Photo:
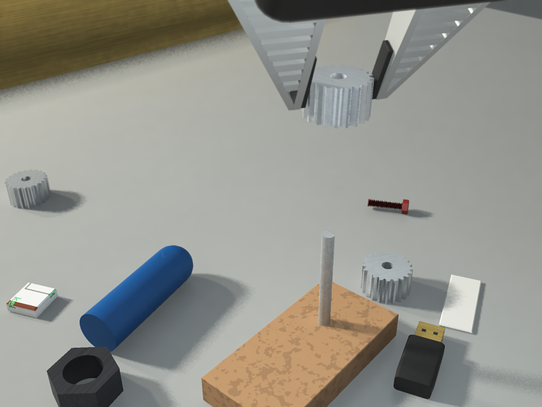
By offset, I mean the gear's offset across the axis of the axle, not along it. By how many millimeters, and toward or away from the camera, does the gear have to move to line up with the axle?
1.2 mm away from the camera.
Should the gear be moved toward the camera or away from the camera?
away from the camera
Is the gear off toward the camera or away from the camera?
toward the camera
